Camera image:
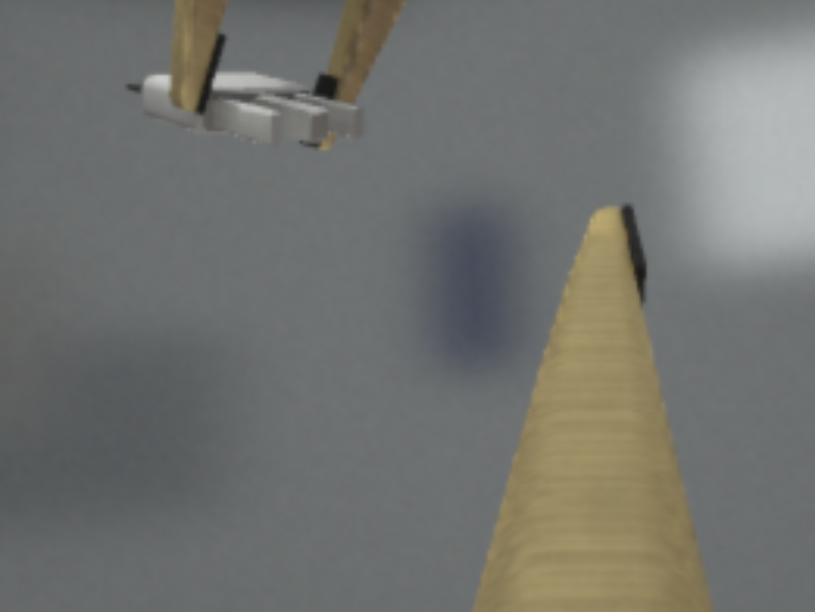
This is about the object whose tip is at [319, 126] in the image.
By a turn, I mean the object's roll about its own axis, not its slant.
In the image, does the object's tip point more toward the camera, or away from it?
Toward
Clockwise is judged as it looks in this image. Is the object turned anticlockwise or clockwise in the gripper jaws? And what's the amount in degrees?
Anticlockwise, 18.0 degrees
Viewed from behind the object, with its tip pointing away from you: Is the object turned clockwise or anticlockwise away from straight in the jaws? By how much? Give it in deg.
Clockwise, 18.0 degrees
